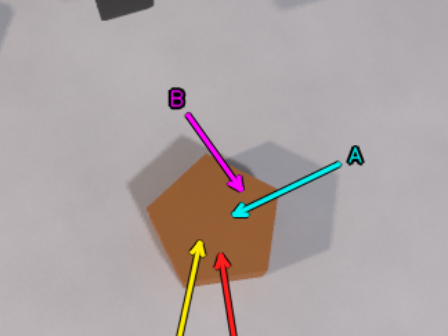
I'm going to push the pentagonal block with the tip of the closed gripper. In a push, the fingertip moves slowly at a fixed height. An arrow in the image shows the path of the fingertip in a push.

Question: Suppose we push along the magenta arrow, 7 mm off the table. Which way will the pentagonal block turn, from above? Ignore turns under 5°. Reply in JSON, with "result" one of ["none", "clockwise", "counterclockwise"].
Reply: {"result": "clockwise"}
